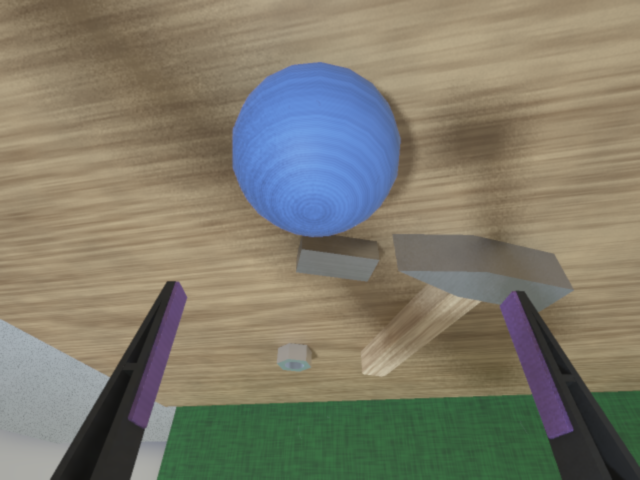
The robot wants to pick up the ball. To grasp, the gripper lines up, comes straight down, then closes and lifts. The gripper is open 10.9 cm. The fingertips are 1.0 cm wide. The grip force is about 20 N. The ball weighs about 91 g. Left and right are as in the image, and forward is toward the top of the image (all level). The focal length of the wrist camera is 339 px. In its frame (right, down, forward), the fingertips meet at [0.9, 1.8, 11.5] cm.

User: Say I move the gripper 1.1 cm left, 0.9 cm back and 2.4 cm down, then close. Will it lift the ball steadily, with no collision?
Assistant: No

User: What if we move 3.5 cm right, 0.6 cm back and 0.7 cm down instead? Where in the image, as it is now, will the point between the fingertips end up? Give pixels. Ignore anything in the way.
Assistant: [439, 288]
